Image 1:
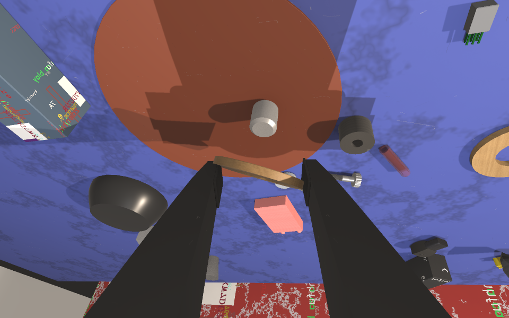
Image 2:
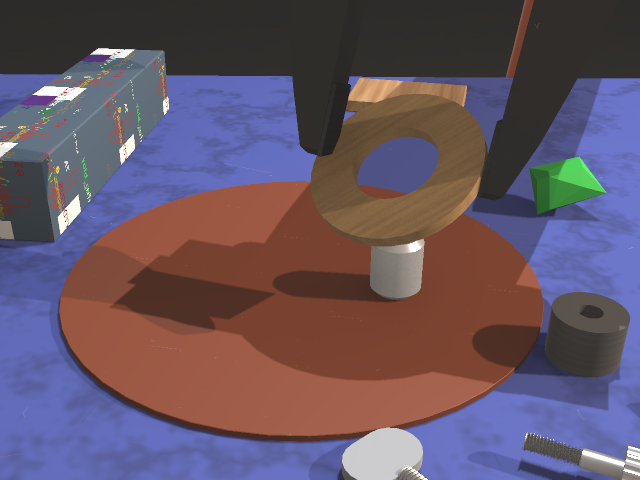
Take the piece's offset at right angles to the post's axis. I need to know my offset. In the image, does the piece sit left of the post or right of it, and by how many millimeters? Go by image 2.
Left of it, 1.0 mm
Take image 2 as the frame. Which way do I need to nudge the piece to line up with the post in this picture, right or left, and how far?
Right, 1.0 mm
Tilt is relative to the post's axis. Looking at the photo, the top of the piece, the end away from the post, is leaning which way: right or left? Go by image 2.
left
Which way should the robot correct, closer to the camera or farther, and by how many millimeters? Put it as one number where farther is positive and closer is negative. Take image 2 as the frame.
+7.3 mm
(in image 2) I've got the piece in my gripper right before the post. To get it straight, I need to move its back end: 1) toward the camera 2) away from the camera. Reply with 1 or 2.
2
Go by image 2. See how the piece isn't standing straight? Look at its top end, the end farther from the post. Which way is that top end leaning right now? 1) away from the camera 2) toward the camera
2
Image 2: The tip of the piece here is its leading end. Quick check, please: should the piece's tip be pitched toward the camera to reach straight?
Yes
